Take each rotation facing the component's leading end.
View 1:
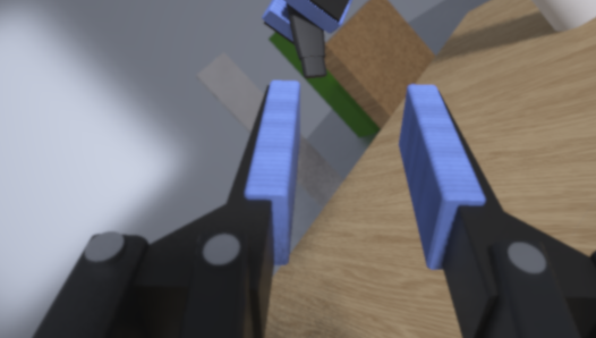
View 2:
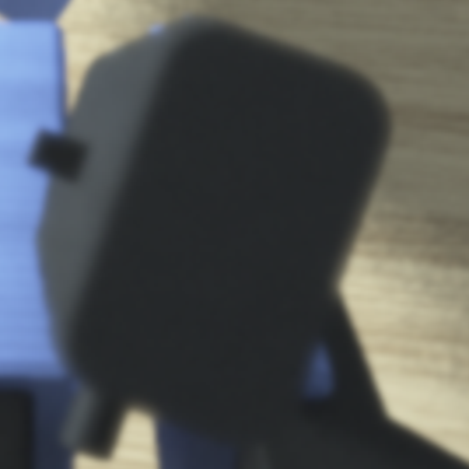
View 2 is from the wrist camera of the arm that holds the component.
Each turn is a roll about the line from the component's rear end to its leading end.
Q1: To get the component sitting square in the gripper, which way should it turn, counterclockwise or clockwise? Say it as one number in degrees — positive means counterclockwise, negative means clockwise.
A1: -18
